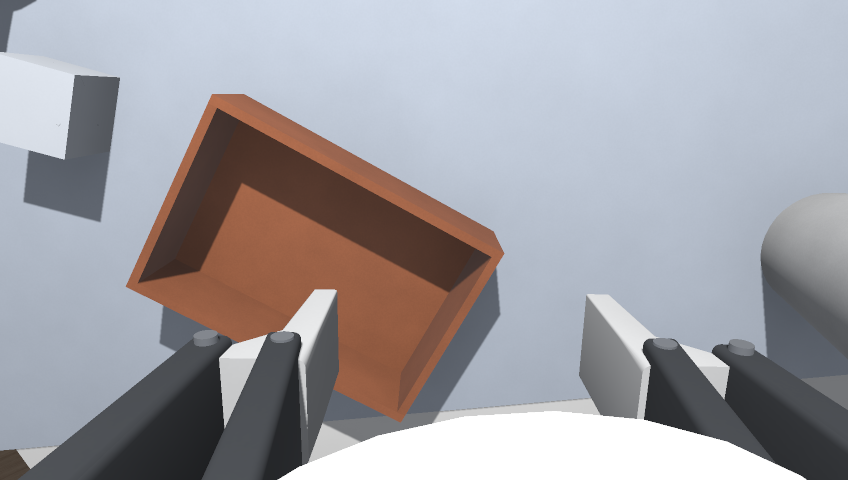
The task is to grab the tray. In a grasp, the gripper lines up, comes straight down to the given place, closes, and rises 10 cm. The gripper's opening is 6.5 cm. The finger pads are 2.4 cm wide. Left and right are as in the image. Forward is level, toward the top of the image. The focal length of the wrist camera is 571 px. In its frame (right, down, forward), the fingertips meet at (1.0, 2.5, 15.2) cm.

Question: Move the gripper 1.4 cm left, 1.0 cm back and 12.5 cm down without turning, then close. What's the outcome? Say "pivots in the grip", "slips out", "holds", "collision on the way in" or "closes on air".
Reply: collision on the way in
